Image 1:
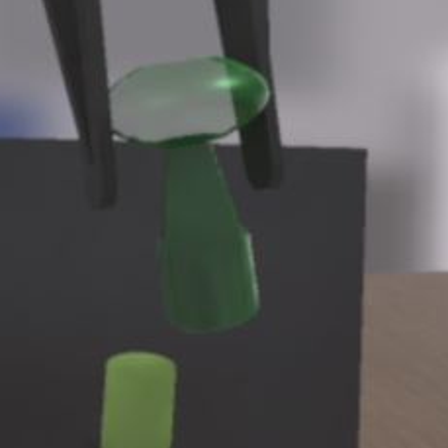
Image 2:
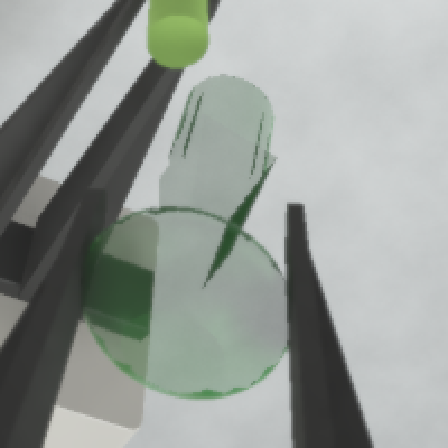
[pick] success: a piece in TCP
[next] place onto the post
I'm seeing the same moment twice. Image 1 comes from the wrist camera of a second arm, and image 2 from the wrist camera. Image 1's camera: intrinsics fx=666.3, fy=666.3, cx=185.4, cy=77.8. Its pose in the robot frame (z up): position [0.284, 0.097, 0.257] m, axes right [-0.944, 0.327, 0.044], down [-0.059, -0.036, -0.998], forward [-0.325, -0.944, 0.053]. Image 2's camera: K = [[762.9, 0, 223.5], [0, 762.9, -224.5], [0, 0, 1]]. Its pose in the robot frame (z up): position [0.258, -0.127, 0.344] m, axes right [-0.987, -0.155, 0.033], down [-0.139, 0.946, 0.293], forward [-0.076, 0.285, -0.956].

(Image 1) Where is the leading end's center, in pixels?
(212,311)

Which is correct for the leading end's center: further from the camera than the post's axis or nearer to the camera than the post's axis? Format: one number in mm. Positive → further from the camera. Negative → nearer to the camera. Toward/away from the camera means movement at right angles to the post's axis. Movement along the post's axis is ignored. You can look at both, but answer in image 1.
-2.3

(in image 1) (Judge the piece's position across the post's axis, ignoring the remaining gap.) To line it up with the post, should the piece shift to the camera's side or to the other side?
the other side

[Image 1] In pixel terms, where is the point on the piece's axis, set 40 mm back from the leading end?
(182,101)

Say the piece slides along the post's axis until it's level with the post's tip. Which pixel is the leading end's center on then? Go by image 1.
(208,374)

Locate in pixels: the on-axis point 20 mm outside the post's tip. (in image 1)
(148,259)

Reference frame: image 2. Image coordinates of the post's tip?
(177,42)

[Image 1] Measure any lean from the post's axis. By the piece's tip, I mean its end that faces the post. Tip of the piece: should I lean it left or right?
Left.

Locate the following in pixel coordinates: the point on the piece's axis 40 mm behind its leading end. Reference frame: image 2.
(184,302)

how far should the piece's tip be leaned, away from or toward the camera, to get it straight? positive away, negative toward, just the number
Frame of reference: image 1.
-5.7°

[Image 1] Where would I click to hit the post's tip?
(141,365)

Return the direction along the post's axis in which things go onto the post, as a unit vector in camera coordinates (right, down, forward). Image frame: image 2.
[-0.05, -0.30, 0.95]

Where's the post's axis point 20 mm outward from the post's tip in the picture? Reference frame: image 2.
(177,111)

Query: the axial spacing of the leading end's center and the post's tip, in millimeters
11.6 mm

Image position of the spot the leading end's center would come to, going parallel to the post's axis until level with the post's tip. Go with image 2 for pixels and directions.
(226,72)

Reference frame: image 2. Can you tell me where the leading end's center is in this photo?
(229,112)

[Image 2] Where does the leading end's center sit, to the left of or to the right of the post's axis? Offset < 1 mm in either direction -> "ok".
right

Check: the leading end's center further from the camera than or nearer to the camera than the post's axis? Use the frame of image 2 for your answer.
further

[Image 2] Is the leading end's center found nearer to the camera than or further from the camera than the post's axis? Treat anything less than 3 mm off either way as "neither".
further
